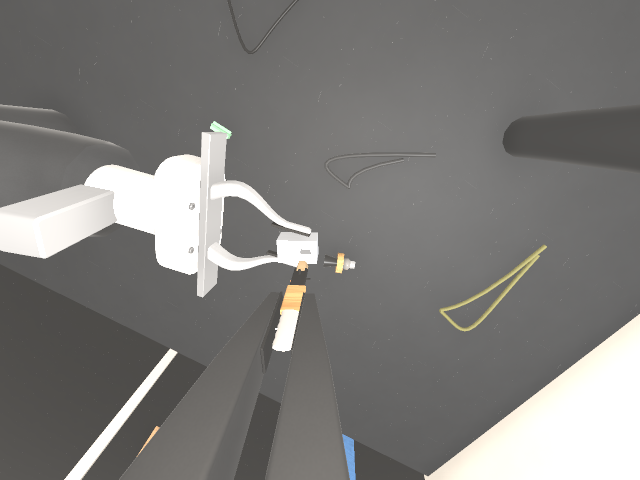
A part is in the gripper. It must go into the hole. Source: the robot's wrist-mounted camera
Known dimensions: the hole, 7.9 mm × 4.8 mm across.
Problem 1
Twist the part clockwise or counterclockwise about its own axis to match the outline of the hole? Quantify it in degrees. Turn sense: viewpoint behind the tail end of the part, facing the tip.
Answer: 0°
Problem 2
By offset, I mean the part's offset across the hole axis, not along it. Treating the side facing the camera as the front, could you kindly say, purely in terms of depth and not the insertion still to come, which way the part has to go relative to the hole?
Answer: Toward the front
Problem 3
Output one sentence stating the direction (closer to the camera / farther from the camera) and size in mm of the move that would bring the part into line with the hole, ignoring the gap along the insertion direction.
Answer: Move it 3.7 mm closer to the camera.
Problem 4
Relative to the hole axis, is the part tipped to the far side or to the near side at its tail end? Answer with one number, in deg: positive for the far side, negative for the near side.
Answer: +2
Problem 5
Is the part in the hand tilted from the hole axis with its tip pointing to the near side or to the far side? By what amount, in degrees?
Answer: near side, 2°
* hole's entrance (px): [305, 251]
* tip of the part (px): [302, 263]
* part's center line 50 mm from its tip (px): [289, 318]
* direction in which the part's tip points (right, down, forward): [0.06, -0.40, 0.91]
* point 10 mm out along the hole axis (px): [303, 257]
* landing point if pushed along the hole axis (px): [304, 255]
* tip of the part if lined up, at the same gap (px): [303, 258]
